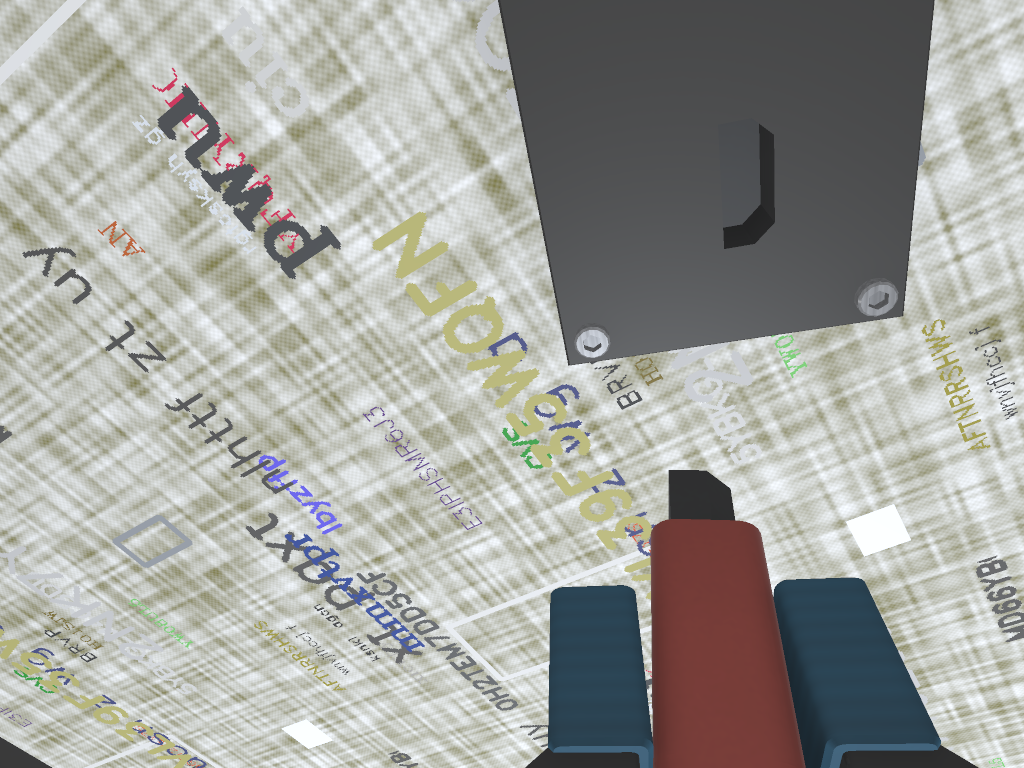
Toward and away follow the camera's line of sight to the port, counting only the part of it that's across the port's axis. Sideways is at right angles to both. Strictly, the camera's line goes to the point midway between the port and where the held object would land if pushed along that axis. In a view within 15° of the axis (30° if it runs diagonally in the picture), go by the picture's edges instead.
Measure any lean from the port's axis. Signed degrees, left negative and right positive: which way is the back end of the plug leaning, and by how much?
-6°

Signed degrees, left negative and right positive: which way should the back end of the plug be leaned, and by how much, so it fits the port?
+6°

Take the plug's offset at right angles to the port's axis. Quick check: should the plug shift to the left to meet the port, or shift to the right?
It should shift to the right.

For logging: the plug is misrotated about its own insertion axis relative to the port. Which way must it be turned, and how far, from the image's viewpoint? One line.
counterclockwise 5 degrees

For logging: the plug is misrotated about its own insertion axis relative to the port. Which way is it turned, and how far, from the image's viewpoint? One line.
clockwise 5 degrees

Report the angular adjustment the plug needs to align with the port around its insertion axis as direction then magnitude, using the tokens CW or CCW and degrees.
CCW 5

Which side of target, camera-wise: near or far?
Far.

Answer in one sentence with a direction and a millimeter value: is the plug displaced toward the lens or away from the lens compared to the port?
It is displaced 25.9 mm away from the lens.

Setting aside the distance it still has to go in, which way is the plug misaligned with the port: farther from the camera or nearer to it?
Farther
